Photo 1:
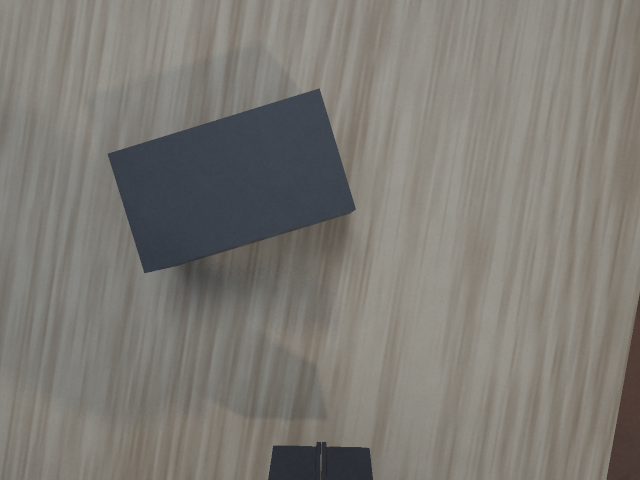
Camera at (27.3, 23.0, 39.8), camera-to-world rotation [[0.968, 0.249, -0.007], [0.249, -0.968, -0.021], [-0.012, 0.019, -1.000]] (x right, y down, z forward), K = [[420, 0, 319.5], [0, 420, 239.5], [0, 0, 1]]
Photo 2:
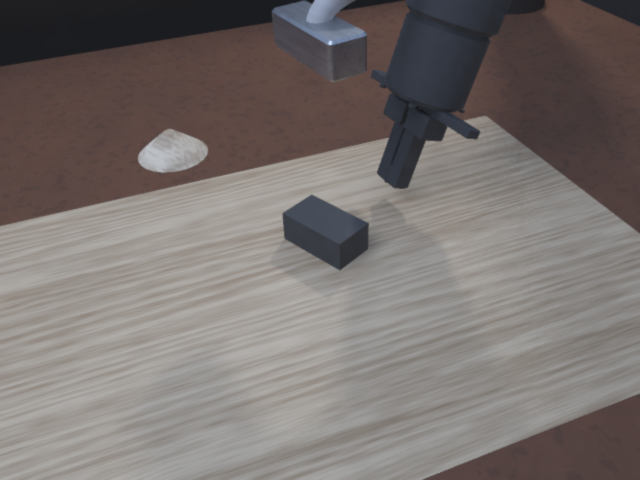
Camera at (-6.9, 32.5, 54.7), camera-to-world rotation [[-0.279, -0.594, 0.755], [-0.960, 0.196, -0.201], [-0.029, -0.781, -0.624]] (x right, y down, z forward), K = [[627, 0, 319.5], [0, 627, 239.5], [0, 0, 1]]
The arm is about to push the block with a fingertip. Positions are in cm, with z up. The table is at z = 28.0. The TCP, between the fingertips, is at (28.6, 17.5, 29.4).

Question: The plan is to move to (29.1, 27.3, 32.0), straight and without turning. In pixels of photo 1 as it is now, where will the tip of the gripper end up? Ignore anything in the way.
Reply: (484, 30)

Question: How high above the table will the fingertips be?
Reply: 4.0 cm

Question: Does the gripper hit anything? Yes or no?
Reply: No

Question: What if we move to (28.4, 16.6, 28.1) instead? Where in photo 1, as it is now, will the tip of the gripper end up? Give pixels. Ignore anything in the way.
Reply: (307, 466)

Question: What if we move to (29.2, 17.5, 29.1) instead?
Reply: (344, 460)
